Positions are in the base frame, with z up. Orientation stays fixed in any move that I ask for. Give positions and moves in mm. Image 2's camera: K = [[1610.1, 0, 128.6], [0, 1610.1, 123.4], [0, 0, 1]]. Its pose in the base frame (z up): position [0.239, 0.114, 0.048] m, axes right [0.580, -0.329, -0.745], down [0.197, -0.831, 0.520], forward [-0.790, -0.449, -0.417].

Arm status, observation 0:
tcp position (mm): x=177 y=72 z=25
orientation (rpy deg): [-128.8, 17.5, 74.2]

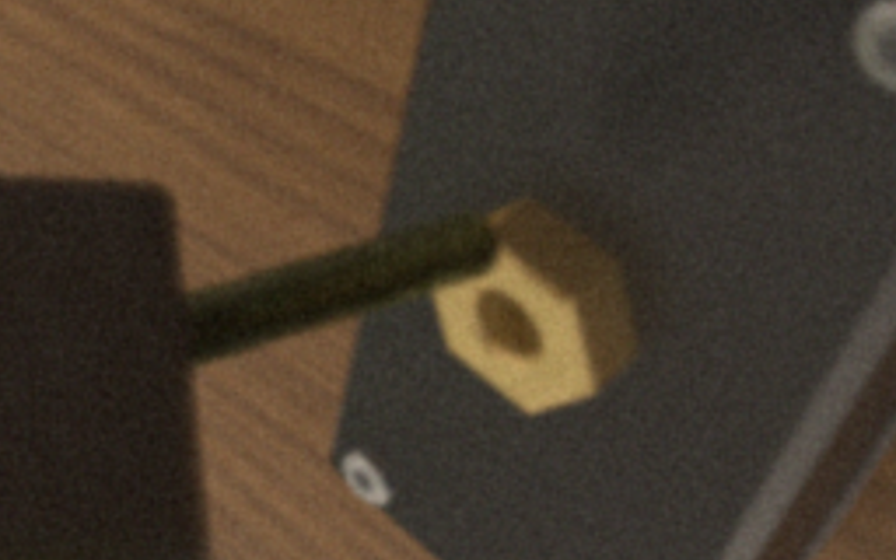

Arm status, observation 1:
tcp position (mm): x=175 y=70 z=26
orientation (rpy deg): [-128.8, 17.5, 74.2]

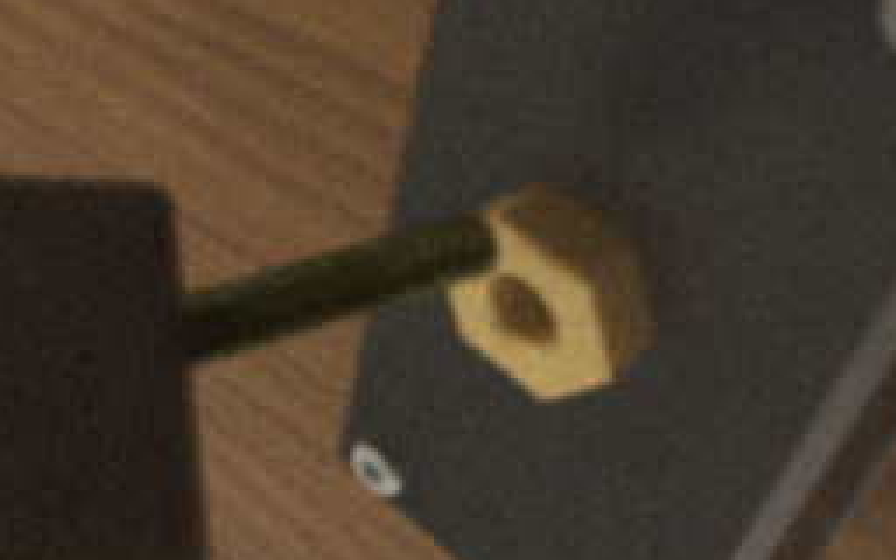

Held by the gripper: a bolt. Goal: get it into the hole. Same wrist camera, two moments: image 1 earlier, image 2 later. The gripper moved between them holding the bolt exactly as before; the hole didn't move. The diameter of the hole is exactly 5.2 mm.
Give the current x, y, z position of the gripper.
x=175 y=70 z=26
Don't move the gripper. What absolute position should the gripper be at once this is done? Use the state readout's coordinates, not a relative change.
x=175 y=70 z=26
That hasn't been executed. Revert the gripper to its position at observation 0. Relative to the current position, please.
x=2 y=2 z=-1
